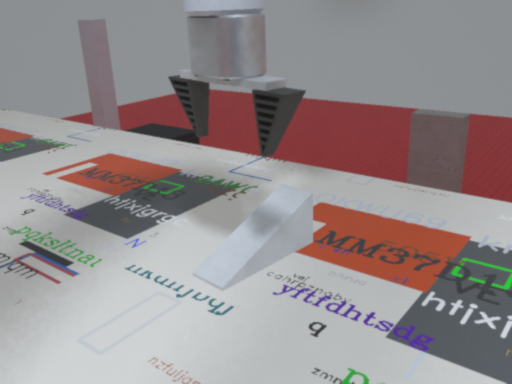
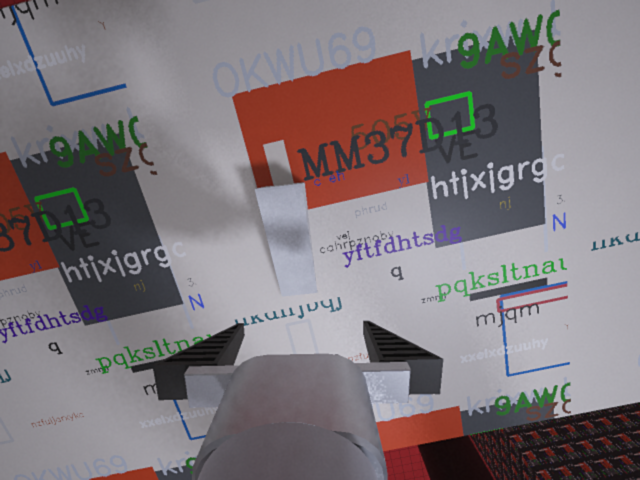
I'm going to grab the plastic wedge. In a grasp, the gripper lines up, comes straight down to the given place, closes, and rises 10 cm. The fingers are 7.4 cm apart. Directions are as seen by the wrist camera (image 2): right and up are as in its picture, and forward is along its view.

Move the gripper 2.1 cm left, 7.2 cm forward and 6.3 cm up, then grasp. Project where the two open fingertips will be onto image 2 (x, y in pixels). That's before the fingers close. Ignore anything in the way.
(242, 231) and (326, 230)

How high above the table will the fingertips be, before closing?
2.5 cm

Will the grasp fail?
No
